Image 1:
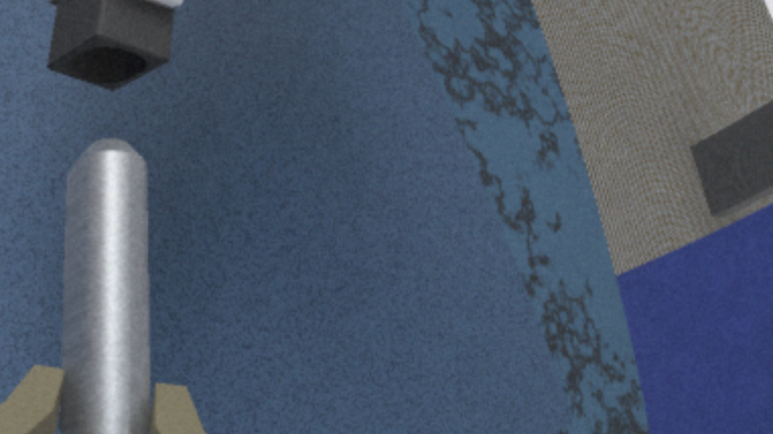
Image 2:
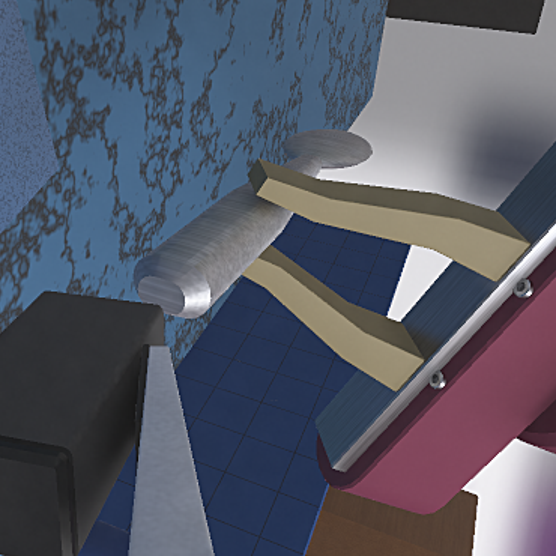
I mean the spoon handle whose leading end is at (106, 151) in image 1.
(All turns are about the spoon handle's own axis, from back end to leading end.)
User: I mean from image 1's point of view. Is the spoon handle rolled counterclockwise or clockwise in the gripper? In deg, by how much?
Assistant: Clockwise, 24.0°
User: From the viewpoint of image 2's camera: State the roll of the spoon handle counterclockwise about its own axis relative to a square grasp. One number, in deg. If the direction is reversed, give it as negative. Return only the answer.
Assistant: +24.0
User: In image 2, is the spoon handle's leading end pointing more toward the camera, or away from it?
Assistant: Toward
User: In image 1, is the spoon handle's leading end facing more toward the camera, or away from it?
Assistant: Away
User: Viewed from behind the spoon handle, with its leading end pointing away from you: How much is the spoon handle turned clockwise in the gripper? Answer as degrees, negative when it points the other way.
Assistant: +24.0
